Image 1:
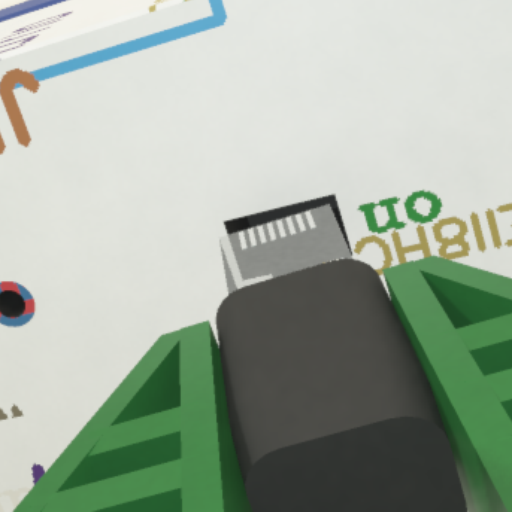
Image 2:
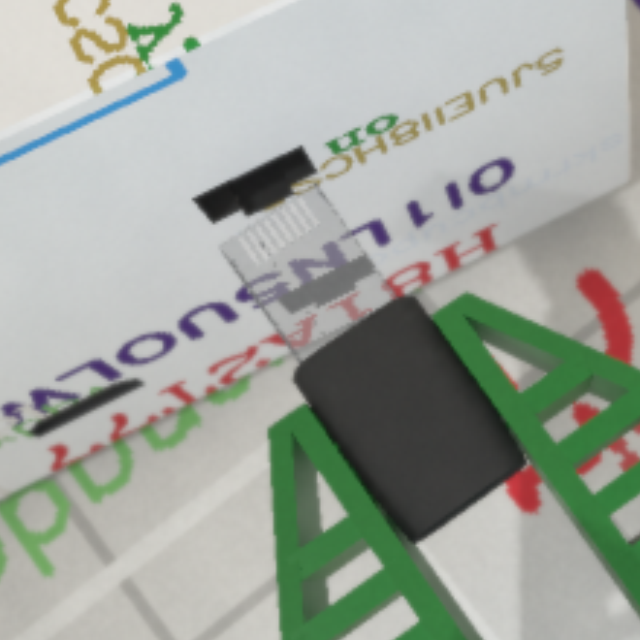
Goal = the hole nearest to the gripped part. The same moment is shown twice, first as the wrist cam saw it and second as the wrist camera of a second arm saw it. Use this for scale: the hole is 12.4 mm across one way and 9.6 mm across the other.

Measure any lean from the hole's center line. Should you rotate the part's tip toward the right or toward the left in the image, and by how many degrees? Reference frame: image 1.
Toward the right, 10°
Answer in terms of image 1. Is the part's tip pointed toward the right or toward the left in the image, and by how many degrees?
Toward the left, 10°
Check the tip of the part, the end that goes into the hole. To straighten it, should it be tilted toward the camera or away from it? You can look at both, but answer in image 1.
Away from it
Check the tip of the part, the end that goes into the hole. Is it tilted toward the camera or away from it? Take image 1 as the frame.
Toward the camera
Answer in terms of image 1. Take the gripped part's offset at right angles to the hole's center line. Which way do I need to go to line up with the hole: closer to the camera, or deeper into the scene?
Deeper into the scene.
